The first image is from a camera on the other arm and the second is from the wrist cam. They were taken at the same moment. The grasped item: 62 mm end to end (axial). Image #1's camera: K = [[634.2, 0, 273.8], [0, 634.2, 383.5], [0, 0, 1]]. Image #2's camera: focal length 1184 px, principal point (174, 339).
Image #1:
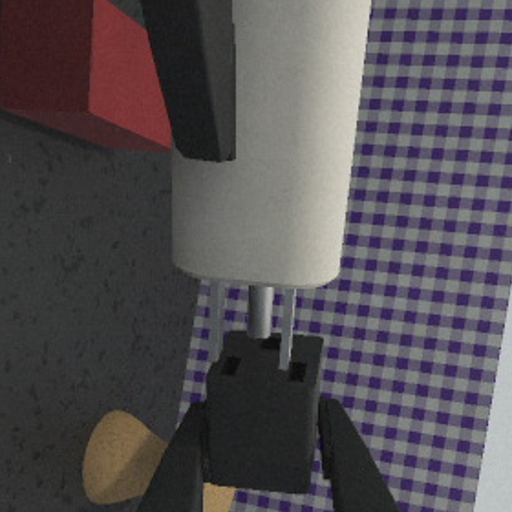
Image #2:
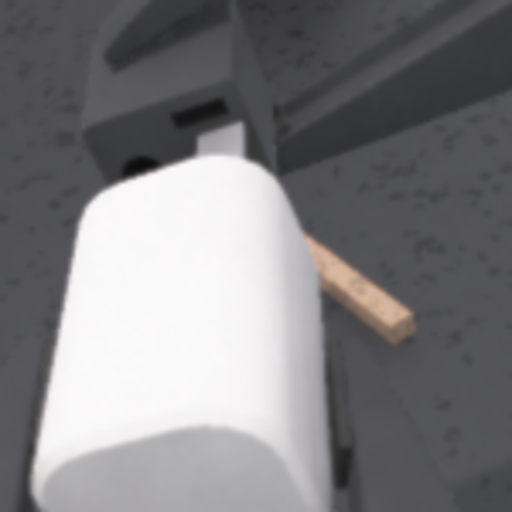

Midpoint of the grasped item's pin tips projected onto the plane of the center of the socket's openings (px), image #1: (254, 361)
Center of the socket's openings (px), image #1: (268, 356)
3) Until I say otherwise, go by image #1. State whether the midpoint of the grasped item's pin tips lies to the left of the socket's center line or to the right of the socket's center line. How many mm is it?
Left, 2.7 mm
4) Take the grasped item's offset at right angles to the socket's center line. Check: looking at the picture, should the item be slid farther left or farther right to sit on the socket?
Farther right
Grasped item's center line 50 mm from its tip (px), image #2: (189, 441)
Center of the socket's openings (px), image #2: (181, 161)
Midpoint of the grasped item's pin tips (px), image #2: (204, 180)
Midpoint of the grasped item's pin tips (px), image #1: (254, 348)
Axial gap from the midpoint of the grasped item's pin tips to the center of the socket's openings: 2.8 mm
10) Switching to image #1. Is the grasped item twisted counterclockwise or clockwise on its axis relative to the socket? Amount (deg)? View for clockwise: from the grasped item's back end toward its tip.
Counterclockwise, 2°
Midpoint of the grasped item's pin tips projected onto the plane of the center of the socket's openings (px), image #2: (204, 169)
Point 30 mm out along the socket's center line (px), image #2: (178, 303)
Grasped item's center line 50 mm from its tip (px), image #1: (271, 51)
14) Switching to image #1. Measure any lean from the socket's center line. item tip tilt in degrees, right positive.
-3
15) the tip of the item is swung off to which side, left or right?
left
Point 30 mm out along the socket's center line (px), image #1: (271, 200)
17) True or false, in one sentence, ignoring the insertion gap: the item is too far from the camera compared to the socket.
False, it is not too far from the camera.
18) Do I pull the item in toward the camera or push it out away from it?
Push it out away from the camera, 2.1 mm.
